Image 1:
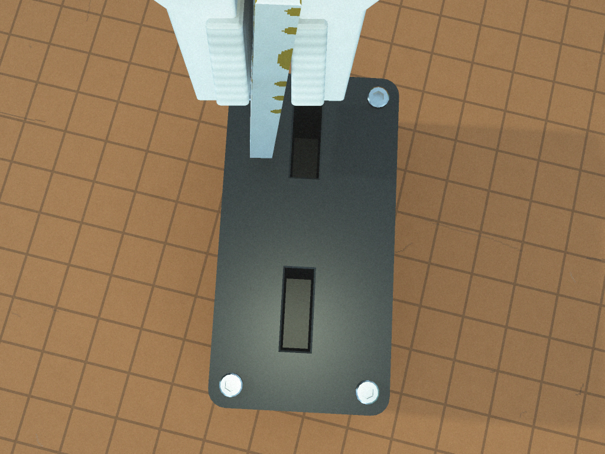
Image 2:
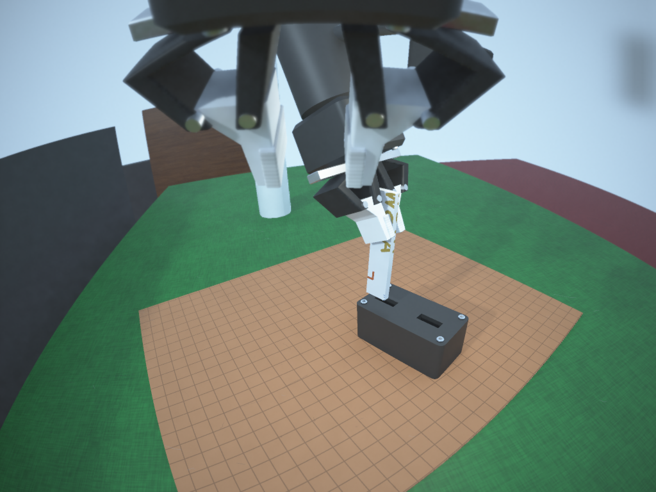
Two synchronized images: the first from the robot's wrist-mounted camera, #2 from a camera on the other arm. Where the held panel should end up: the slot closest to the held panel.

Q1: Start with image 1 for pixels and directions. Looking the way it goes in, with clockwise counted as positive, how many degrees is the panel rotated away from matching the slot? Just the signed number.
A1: -3

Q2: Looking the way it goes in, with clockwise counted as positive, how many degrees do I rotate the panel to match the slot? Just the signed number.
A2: +3

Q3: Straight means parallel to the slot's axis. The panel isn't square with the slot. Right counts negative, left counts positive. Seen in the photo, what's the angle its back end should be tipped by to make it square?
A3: 4°

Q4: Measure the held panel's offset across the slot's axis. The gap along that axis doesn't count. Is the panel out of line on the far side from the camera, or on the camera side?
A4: On the far side from the camera, 2 mm.

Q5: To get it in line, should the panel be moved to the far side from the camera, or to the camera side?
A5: To the camera side, 2 mm.

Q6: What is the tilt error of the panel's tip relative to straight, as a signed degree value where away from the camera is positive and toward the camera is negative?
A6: +3°

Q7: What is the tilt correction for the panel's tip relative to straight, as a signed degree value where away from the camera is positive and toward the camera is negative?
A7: -3°

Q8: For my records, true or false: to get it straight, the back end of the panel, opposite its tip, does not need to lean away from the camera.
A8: False

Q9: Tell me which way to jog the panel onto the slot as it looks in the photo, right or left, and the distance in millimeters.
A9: Right, 11 millimeters
